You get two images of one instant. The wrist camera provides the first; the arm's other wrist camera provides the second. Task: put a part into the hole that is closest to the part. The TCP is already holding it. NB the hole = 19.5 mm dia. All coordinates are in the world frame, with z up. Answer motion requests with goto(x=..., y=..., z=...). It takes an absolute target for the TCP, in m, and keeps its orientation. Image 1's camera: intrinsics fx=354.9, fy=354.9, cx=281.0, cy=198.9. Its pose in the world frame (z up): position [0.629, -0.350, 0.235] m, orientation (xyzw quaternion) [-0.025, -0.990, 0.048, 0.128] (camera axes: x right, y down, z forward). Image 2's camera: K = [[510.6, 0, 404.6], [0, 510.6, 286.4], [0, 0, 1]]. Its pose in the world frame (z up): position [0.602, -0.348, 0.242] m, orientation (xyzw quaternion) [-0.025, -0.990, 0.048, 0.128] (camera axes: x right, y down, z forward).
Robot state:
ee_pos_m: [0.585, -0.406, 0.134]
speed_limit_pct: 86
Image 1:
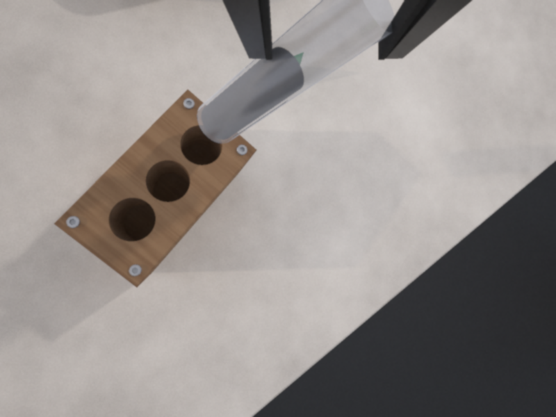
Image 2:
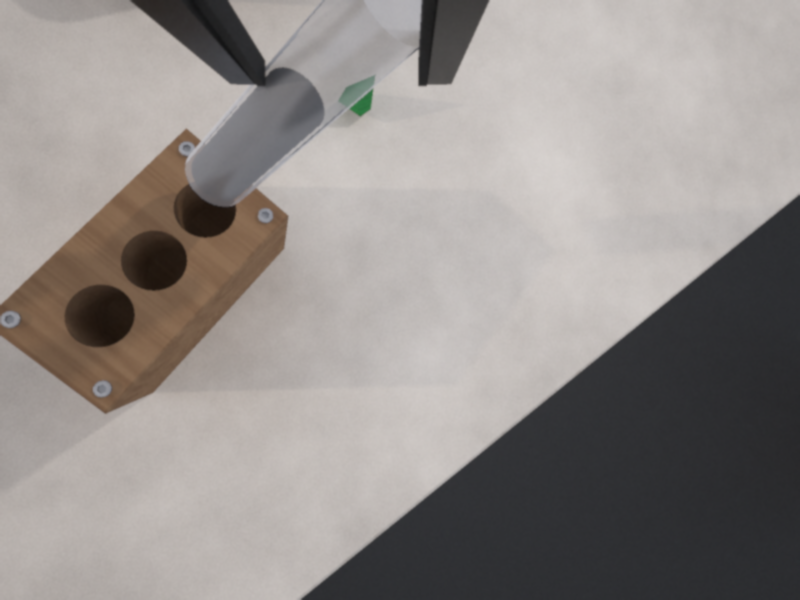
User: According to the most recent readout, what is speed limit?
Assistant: 86%
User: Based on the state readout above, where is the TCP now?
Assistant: [0.585, -0.406, 0.134]
